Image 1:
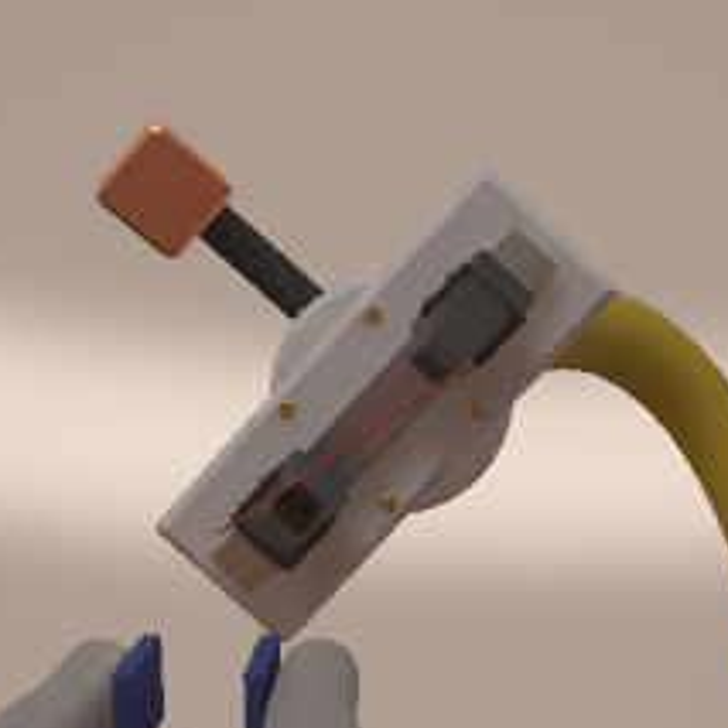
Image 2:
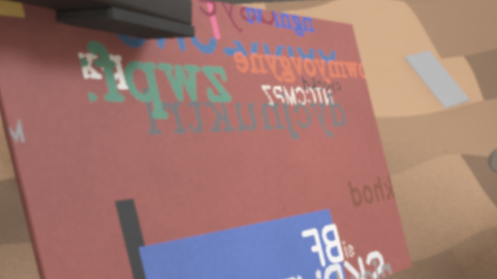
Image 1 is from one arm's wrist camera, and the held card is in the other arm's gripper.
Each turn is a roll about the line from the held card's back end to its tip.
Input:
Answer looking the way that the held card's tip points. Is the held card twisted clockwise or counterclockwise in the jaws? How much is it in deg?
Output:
13.4 deg counterclockwise
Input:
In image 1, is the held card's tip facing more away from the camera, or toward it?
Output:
Toward
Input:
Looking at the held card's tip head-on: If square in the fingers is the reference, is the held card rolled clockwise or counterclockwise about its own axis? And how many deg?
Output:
13.4 deg clockwise
